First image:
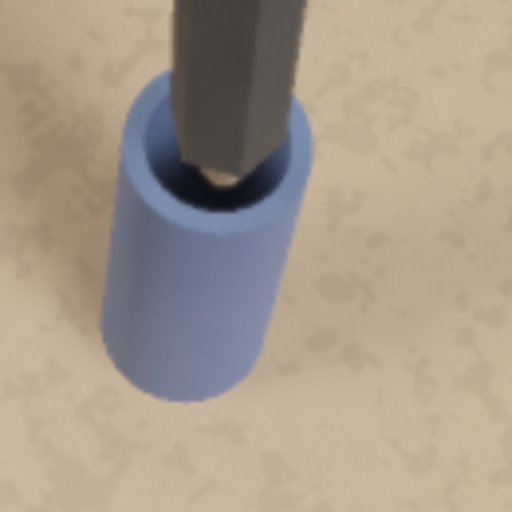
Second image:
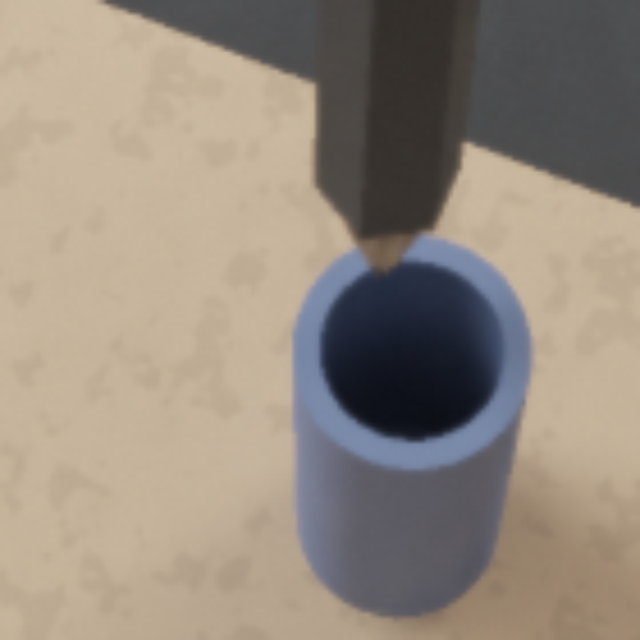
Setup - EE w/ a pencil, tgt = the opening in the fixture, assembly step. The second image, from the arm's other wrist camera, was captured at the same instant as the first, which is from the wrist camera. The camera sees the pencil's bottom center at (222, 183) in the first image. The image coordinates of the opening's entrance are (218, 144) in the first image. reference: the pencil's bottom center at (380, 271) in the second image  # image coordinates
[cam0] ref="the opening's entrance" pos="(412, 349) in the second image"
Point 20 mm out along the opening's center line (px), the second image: (421, 240)
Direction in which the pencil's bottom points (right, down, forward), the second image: [-0.01, 0.53, 0.85]
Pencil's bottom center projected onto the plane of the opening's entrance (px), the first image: (219, 198)
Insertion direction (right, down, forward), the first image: [-0.05, 0.41, 0.91]
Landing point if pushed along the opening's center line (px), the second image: (379, 286)
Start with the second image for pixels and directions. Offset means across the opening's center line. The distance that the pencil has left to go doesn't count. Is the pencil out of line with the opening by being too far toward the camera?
No
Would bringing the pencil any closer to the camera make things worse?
No
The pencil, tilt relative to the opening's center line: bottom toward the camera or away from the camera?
Toward
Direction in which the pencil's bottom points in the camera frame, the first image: [0.00, 0.34, 0.94]
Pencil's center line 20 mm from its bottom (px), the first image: (230, 87)
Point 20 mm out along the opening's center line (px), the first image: (241, 26)
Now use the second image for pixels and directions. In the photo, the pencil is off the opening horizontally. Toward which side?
The left side
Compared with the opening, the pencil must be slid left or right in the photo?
Right
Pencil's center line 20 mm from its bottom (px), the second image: (391, 121)
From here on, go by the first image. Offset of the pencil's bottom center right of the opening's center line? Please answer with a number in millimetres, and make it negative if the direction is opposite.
+0.9
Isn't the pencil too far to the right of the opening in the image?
Yes
